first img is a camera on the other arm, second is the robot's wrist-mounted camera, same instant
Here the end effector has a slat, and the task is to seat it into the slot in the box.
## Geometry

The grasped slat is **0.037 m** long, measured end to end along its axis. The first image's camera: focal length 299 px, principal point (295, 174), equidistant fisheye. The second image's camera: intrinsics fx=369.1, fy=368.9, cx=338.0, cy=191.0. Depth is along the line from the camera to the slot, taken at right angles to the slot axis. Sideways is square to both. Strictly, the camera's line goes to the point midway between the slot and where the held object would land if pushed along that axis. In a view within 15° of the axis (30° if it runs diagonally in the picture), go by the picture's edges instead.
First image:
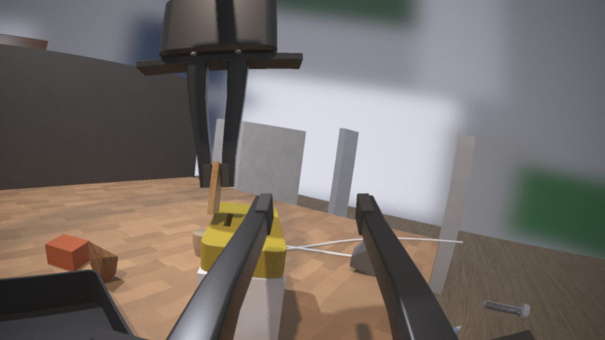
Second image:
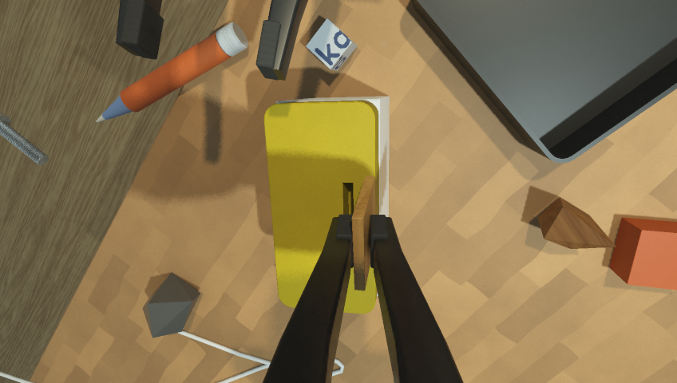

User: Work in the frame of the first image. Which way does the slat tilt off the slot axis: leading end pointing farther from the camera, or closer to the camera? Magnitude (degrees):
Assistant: 11.4° closer

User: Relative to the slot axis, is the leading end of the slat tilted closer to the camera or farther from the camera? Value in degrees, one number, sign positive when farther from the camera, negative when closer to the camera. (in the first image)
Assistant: -11.4

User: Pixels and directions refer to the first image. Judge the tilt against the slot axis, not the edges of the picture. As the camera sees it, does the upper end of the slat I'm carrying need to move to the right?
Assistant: No

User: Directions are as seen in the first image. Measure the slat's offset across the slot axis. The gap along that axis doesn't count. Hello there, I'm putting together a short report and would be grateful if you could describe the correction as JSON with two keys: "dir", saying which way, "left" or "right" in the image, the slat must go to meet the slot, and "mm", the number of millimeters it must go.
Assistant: {"dir": "right", "mm": 12.2}

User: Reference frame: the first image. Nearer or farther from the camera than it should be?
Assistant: nearer

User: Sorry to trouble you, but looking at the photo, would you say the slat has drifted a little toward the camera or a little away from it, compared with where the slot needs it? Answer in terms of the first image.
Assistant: toward

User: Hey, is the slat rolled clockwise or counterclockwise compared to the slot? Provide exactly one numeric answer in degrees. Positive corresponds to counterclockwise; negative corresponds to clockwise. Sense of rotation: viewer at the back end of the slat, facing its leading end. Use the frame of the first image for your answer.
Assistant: -1.2

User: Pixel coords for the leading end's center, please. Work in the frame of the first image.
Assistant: (213, 212)

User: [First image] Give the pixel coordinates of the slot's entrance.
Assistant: (228, 219)

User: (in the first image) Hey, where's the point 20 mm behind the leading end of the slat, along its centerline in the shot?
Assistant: (216, 186)

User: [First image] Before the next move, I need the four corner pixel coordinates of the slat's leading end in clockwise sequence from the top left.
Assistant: (206, 214), (213, 211), (218, 211), (212, 214)

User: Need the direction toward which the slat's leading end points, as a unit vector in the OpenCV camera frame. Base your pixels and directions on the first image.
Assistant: [-0.11, 0.99, -0.08]

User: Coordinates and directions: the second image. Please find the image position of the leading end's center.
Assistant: (370, 208)

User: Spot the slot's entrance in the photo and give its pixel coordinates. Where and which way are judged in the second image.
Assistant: (348, 216)

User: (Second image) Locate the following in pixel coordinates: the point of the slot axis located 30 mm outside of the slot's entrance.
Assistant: (336, 240)

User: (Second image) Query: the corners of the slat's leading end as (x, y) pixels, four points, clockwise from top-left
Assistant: (365, 175), (375, 176), (375, 239), (366, 238)

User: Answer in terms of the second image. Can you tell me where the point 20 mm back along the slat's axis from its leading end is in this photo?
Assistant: (364, 231)

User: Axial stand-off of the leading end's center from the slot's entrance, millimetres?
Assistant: 5.7 mm

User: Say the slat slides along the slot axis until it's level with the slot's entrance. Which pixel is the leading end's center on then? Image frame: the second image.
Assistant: (371, 205)

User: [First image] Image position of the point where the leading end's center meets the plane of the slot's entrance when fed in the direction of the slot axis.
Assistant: (212, 220)
